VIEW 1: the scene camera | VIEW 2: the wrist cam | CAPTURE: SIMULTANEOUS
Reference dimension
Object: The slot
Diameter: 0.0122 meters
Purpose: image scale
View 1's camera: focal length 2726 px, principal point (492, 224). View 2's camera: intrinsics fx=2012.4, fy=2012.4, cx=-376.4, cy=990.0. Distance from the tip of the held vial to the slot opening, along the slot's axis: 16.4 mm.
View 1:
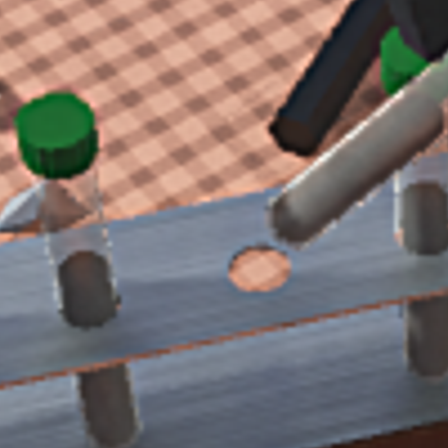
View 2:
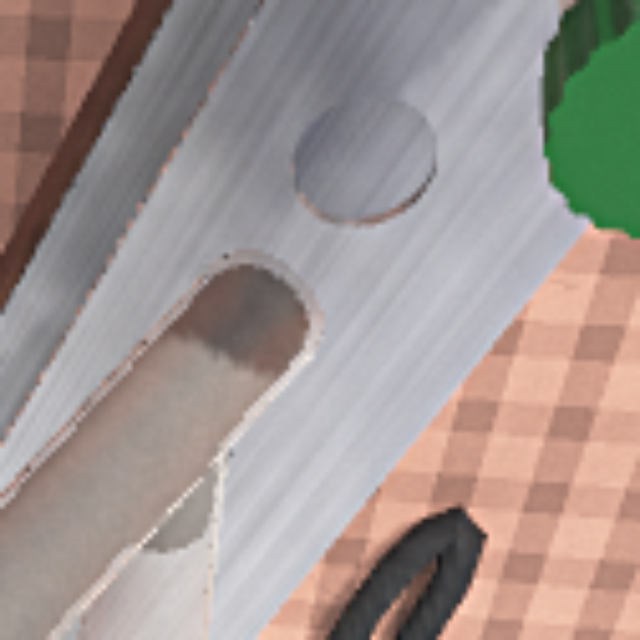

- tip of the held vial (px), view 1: (288, 223)
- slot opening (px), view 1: (259, 268)
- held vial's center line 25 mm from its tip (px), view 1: (351, 173)
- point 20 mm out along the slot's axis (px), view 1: (252, 200)
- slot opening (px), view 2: (363, 163)
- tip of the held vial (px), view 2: (269, 301)
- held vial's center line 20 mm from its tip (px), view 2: (123, 462)
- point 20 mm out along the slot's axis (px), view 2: (357, 290)
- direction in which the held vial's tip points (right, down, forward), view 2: [0.66, -0.73, 0.17]
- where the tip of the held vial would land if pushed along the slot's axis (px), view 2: (278, 198)
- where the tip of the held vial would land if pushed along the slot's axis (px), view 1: (294, 279)
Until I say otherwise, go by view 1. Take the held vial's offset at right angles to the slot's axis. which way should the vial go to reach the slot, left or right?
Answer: left
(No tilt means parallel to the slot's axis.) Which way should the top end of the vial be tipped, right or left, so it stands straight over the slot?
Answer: It should be tipped left.
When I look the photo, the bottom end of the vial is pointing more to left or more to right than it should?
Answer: left
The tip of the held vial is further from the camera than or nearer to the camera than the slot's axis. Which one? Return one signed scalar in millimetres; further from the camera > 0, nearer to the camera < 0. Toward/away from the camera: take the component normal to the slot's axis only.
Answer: -3.8
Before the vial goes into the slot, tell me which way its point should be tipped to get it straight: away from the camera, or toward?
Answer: Toward
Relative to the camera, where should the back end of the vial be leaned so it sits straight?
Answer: Away from the camera
